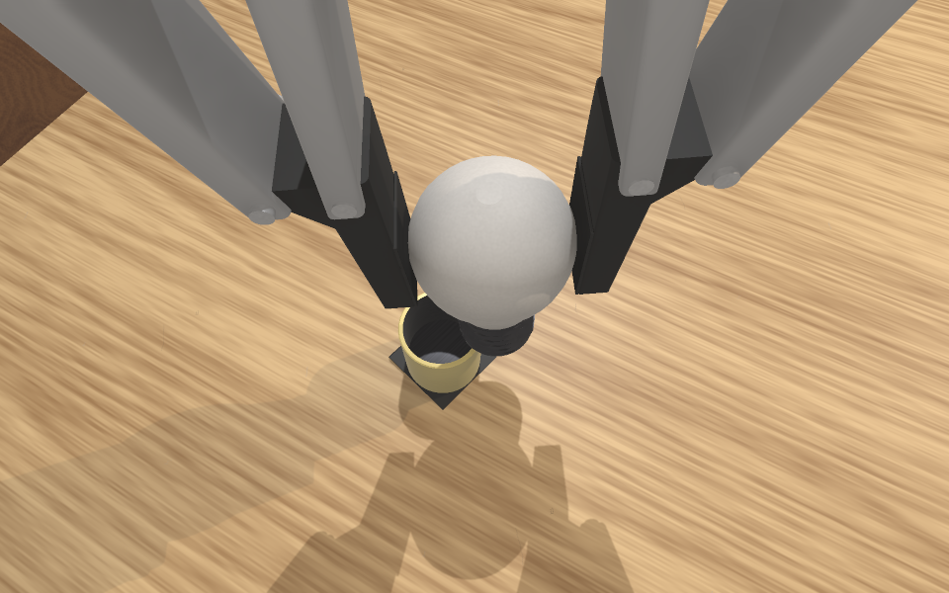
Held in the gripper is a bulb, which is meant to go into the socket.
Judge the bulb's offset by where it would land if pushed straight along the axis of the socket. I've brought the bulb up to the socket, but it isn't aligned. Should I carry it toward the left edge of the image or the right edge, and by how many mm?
The left edge, 19.2 mm
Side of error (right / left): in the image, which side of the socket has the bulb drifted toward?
Right
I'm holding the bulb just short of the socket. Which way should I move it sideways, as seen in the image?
Left.
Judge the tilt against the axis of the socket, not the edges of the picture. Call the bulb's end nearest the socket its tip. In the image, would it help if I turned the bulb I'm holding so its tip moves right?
No
